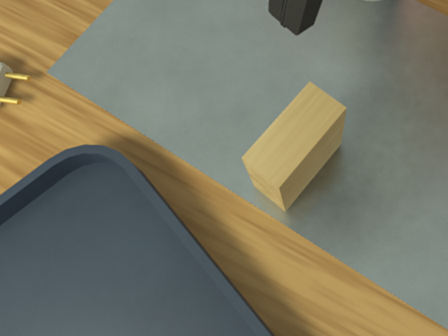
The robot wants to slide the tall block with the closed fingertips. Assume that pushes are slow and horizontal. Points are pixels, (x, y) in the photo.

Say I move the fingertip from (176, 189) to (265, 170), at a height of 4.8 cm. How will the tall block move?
It slides, and turns counterclockwise by about 10° (seen from above).
